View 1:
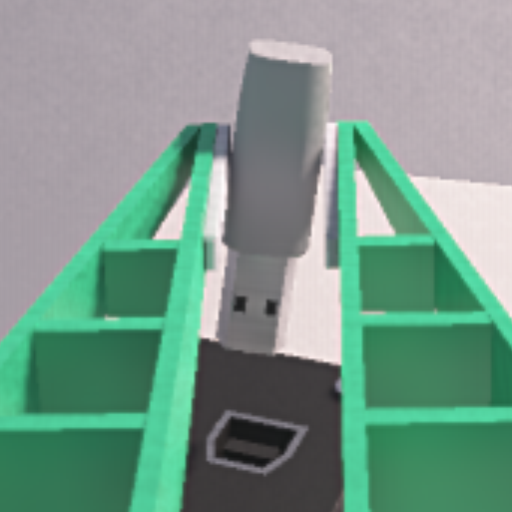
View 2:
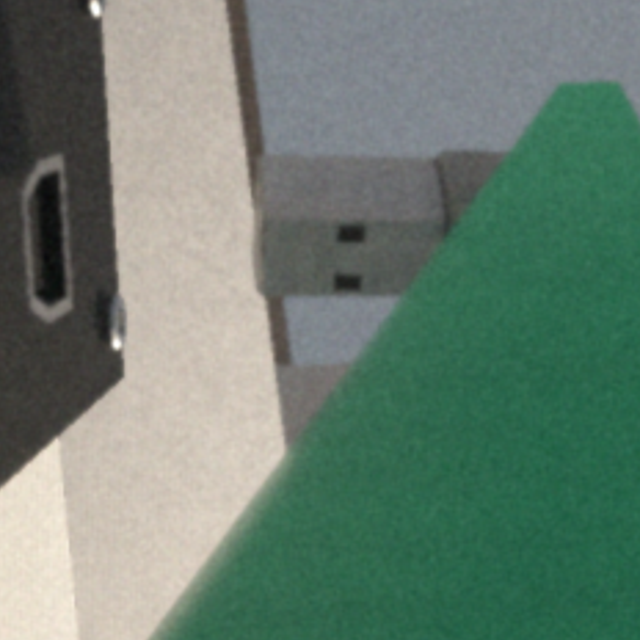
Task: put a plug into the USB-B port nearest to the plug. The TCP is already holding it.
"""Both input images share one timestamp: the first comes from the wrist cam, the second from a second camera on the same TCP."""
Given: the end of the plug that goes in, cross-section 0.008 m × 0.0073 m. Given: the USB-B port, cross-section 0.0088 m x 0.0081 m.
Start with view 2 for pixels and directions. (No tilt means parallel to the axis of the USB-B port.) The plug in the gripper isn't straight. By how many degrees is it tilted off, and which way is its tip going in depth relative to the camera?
13°, tip toward the camera
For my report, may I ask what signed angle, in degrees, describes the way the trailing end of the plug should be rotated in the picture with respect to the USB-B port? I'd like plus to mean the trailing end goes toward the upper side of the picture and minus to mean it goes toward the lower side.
+3°
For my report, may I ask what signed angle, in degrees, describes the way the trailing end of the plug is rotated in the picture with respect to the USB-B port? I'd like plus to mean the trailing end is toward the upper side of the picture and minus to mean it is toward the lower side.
-3°
